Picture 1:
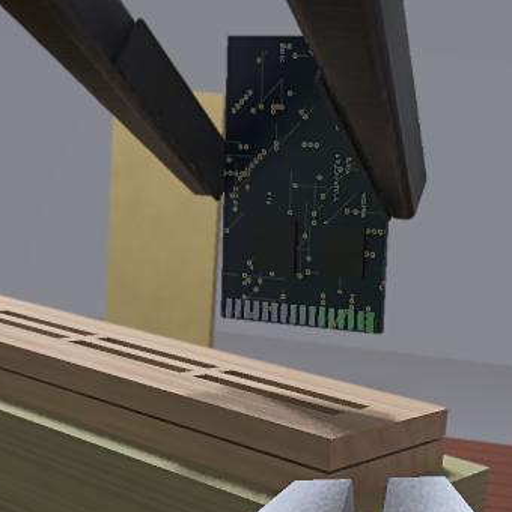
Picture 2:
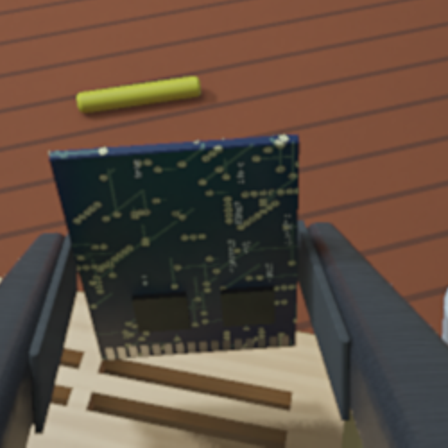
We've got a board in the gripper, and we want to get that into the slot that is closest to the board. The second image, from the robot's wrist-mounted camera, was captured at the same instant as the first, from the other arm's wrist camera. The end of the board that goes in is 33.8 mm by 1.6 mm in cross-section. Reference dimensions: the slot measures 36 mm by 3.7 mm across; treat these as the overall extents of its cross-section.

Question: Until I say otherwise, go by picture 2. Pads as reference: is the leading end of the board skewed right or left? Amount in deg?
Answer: right, 3 deg
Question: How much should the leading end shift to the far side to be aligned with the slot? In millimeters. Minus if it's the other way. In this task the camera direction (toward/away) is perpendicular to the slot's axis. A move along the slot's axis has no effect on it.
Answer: 1
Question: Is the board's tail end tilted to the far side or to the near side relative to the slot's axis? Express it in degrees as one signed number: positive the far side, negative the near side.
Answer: 0
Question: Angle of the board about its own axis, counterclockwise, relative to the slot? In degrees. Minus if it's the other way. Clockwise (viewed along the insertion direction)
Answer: 14
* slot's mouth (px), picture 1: (291,388)
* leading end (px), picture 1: (299,325)
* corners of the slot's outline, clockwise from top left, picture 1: (218,372), (232,370), (371,406), (358,409)
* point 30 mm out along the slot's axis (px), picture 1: (303,234)
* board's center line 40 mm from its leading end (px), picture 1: (307,111)
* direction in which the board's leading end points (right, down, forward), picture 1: [-0.05, 0.99, 0.14]
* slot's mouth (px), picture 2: (194,382)
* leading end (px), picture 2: (198,349)
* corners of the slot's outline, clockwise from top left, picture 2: (102,354), (293,391), (290,411), (96,373)
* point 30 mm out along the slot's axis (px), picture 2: (190,292)
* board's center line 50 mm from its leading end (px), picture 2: (176,163)
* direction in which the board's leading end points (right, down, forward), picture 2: [0.06, 0.75, 0.66]
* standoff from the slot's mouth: 13 mm
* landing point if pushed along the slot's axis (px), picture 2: (199,385)
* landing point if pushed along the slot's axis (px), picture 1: (295,389)
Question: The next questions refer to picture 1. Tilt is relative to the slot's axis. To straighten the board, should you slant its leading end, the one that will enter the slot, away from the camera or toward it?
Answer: away
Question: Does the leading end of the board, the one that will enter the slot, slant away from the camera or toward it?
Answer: toward
